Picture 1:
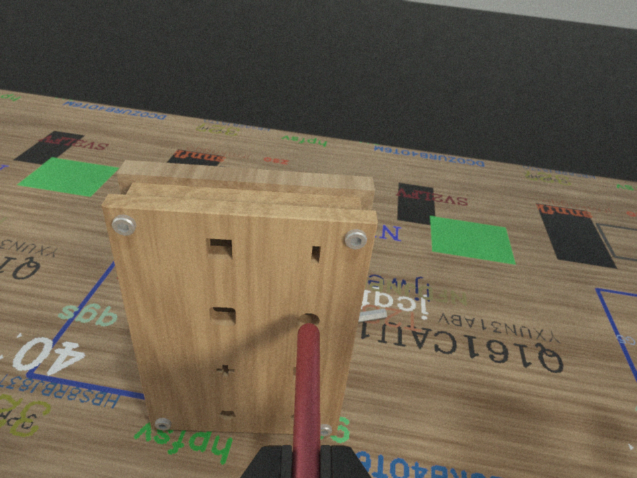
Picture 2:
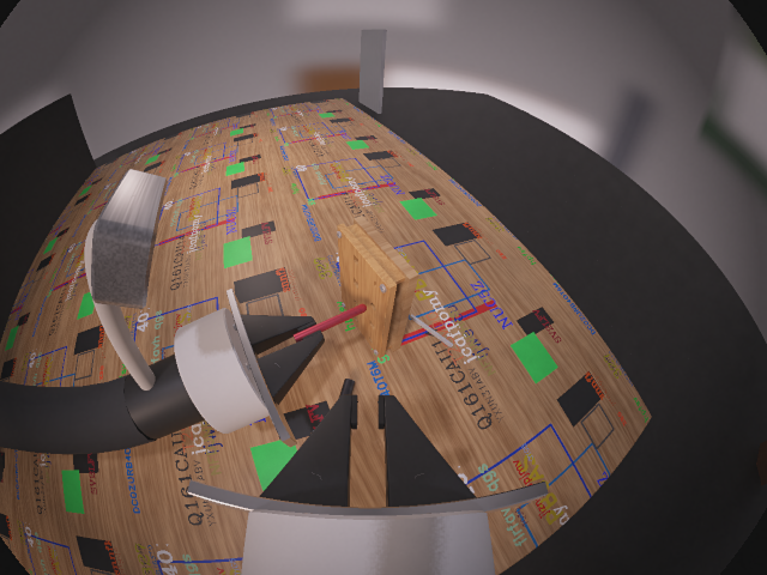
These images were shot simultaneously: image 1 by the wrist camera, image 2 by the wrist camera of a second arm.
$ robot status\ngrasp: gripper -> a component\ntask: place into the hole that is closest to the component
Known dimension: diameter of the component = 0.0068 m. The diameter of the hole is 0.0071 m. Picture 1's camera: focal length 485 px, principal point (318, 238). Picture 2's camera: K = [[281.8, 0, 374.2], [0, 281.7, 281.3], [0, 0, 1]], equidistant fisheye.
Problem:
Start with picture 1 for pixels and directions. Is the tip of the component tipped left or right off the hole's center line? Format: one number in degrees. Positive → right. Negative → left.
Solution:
+1
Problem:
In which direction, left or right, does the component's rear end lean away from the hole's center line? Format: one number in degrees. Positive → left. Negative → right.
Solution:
+1
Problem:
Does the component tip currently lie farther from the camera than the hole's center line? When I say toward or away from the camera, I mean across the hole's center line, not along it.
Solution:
no
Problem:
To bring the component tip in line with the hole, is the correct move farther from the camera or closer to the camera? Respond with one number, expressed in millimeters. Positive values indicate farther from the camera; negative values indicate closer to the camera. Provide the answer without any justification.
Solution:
+4.6
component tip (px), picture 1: (308, 326)
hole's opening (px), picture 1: (308, 320)
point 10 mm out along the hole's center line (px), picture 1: (308, 344)
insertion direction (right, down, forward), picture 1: [-0.01, -0.61, 0.79]
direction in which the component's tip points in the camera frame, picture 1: [0.00, -0.61, 0.79]
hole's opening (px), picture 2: (373, 306)
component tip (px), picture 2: (366, 306)
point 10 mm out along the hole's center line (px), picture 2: (362, 311)
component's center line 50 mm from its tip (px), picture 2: (306, 333)
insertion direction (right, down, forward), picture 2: [0.85, -0.38, 0.37]
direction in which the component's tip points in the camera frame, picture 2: [0.85, -0.37, 0.37]
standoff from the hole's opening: 6.5 mm
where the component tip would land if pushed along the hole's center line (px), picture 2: (373, 303)
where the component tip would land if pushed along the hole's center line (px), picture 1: (308, 310)
